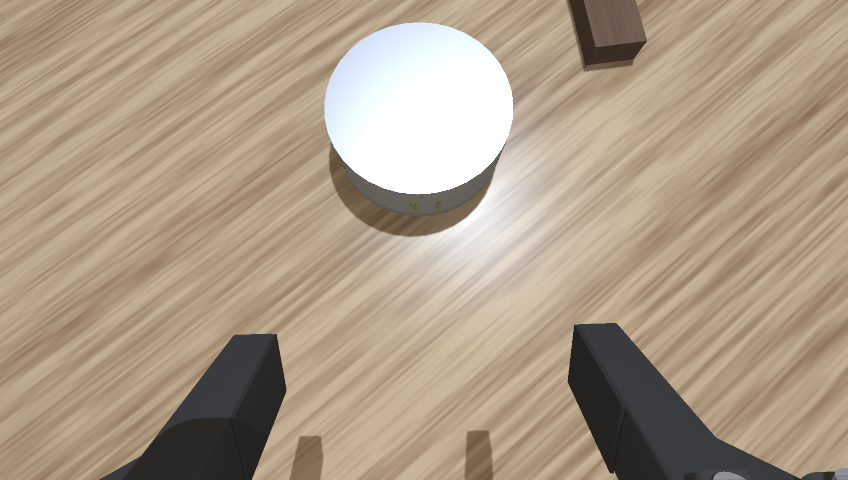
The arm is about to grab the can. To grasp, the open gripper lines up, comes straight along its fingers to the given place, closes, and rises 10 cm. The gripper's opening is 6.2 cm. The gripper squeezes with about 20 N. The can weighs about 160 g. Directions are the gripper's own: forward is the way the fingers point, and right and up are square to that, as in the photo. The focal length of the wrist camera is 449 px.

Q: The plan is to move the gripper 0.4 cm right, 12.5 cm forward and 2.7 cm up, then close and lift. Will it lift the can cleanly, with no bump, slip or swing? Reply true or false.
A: false
